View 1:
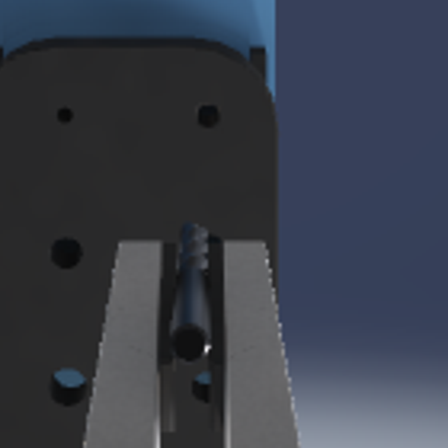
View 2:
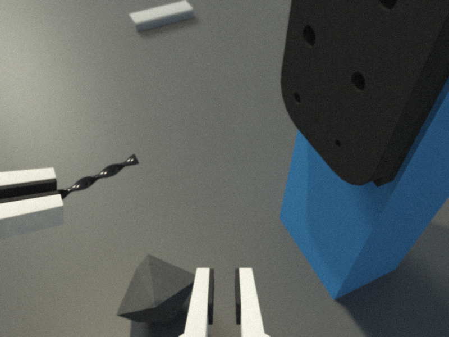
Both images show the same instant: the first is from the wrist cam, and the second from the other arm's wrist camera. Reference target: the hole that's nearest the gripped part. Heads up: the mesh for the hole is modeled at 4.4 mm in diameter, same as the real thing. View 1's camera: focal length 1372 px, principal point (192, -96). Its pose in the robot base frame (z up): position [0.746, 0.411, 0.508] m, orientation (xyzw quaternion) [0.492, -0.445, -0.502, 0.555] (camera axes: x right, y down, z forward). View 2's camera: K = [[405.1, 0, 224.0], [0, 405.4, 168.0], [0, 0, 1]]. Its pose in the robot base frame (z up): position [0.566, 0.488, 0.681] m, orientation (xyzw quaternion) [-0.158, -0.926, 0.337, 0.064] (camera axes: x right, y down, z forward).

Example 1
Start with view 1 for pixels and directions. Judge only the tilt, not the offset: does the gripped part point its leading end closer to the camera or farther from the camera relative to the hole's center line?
farther
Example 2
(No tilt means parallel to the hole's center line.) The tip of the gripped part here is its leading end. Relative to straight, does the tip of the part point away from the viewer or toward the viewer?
away
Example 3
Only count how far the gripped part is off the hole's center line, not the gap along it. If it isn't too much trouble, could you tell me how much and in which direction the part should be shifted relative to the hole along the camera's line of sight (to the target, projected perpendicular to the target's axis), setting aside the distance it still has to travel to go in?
2 mm away from the camera
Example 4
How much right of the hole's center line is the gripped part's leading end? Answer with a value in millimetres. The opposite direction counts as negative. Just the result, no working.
-3
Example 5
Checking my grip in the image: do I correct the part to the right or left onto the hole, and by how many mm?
Right, 3 mm
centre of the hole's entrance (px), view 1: (207, 115)
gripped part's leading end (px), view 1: (194, 232)
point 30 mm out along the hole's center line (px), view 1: (209, 164)
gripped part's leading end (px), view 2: (136, 158)
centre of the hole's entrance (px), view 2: (297, 98)
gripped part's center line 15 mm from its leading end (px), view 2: (95, 177)
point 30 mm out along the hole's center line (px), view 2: (227, 120)
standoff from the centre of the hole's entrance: 66 mm
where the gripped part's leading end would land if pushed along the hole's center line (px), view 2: (299, 105)
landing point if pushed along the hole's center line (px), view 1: (194, 106)
